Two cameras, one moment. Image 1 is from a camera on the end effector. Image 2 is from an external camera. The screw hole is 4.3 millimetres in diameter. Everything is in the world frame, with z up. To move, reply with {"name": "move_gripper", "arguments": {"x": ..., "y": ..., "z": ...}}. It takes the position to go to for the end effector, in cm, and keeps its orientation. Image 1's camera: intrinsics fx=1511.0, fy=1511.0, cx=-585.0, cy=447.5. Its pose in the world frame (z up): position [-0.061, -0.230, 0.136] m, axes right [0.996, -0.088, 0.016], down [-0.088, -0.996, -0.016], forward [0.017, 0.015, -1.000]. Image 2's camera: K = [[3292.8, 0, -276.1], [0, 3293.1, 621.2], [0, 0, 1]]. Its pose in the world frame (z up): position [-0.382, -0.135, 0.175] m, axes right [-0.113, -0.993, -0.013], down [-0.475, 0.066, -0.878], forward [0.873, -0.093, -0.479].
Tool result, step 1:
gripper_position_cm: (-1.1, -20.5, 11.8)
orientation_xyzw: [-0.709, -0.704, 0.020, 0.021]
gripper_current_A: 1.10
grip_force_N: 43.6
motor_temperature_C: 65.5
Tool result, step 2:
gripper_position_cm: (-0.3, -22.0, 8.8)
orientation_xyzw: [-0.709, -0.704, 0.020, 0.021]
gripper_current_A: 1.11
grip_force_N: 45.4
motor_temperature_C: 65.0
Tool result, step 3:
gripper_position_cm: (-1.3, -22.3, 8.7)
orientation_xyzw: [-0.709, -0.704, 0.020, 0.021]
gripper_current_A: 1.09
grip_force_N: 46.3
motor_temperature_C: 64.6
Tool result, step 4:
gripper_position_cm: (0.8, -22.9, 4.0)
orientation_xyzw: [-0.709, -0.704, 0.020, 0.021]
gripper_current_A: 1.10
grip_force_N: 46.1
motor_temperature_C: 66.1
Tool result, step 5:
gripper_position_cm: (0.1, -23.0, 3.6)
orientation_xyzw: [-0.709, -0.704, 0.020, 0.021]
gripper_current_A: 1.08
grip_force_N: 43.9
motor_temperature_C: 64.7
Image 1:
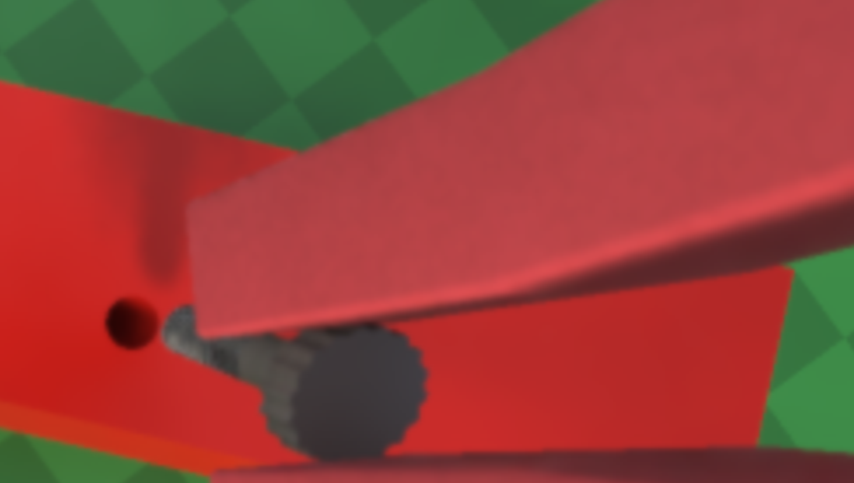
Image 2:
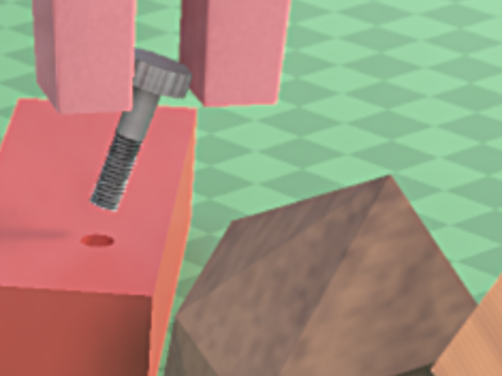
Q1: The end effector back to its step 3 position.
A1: {"name": "move_gripper", "arguments": {"x": -1.3, "y": -22.3, "z": 8.7}}
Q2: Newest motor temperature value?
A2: 64.7 C
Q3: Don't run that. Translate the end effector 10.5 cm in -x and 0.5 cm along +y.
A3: {"name": "move_gripper", "arguments": {"x": -10.4, "y": -22.5, "z": 3.6}}
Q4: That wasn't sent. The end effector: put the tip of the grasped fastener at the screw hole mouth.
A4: {"name": "move_gripper", "arguments": {"x": -0.1, "y": -22.9, "z": 3.2}}
